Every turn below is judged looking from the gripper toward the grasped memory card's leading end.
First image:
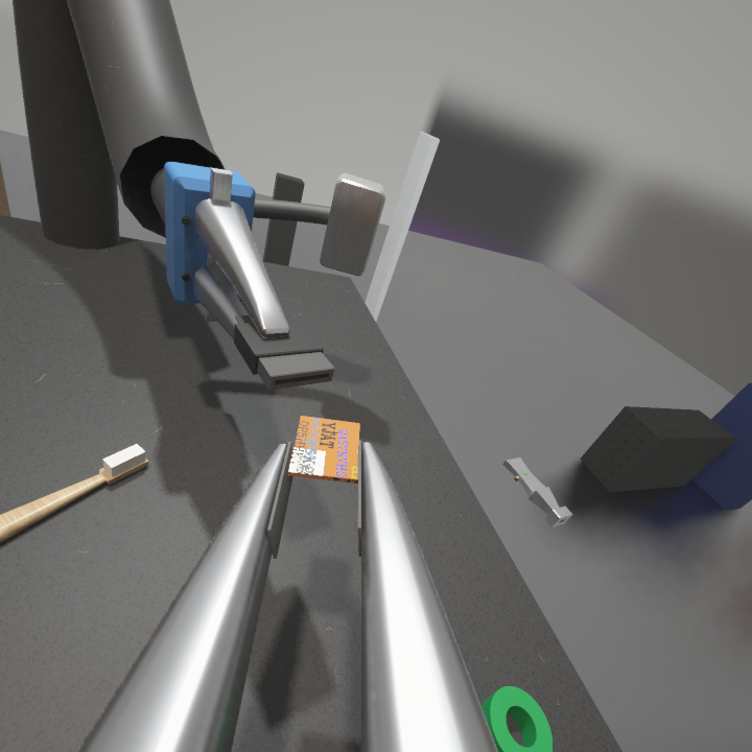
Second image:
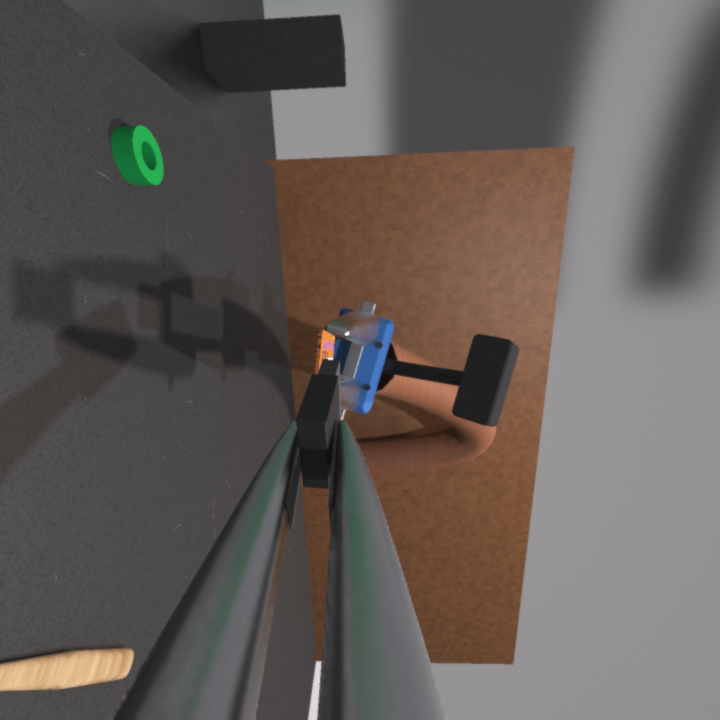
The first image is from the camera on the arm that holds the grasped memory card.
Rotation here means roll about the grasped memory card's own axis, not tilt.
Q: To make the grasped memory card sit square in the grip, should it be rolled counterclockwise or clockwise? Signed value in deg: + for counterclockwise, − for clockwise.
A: 10.4
